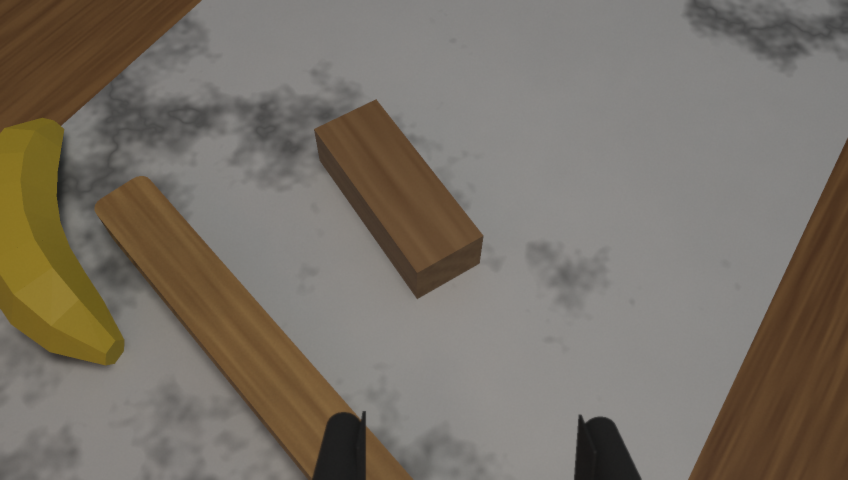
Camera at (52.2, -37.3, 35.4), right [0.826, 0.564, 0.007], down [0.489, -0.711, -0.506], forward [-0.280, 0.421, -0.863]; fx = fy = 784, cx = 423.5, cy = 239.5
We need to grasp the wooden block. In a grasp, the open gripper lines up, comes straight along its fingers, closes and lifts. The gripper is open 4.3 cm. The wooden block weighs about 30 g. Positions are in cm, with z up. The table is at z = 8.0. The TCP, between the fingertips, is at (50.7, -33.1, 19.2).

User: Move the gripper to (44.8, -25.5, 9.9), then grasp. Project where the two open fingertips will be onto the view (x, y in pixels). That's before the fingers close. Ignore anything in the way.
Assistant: (373, 262) and (489, 264)

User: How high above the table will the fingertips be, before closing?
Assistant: 1.9 cm

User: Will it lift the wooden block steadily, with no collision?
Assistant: No.

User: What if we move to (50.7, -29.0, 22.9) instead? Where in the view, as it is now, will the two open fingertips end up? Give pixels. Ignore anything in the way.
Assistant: (486, 221) and (716, 225)
